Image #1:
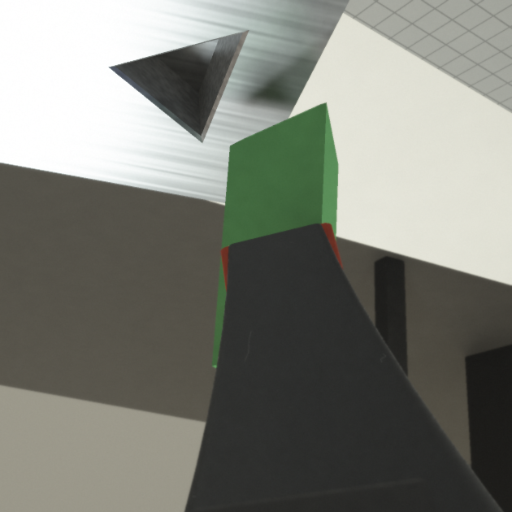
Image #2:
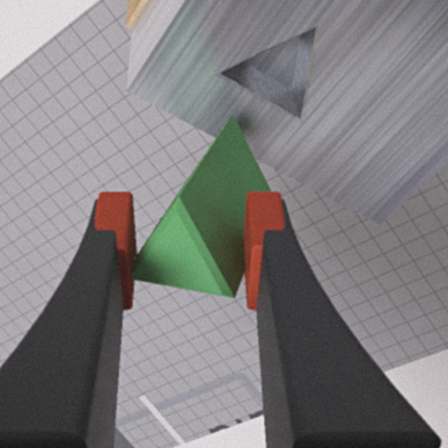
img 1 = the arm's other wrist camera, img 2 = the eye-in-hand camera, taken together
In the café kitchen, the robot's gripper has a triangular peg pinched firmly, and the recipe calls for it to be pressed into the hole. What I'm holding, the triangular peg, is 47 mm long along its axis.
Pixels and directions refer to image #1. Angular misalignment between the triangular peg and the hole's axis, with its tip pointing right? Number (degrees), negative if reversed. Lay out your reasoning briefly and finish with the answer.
Tip at (297, 133)
10 mm back along its center line: (295, 181)
If it were straight, that would be at (304, 169)
The difference has a component of 9.0 px left
At about 5.67 px/mm, that's 9.0 / 5.67 = 1.6 mm
Its rear end leans asin(1.6 / 10) = 9° that way, so its tip points right
Answer: 9
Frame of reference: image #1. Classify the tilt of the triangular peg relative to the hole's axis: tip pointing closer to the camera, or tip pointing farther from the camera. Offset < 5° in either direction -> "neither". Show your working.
Tip at (297, 133)
10 mm back along its center line: (295, 181)
If it were straight, that would be at (304, 169)
The difference has a component of 12.6 px farther from the camera
At about 3.99 px/mm, that's 12.6 / 3.99 = 3.2 mm
Its rear end leans asin(3.2 / 10) = 19° that way, so its tip points closer to the camera
Answer: Closer
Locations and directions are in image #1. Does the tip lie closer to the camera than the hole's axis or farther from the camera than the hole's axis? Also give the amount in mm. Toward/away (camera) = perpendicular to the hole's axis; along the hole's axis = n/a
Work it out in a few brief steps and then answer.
Image #1: tip at (297, 133), hole at (185, 83)
Image #2: tip at (230, 162), hole at (279, 76)
Let g be the gap along the axis, d the offset away from image #1's camera, and s the offset to the right in image #1
s ≈ 19.7 mm
In image #1 it looks 10.8 mm out along the axis: 0.59 g + 0.81 d - 0.09 s = 10.8
In image #2 it looks 16.7 mm out along the axis: 0.49 g - 0.37 d + 0.79 s = 16.7
Solving: g = 9.1 mm, d = 8.9 mm
Answer: Farther, 8.9 mm
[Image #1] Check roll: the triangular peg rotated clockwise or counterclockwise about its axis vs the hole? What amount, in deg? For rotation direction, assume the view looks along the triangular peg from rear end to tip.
Counterclockwise, 32°
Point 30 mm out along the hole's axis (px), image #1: (190, 191)
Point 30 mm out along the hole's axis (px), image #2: (298, 147)
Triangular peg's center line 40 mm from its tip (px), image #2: (186, 243)
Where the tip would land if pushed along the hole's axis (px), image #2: (228, 141)
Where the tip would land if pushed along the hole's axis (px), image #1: (292, 103)
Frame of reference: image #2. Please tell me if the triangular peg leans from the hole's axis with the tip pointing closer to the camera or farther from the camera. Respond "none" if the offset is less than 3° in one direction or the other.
Farther
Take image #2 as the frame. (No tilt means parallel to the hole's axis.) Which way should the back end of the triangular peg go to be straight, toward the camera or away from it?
Away from the camera, by 15°.
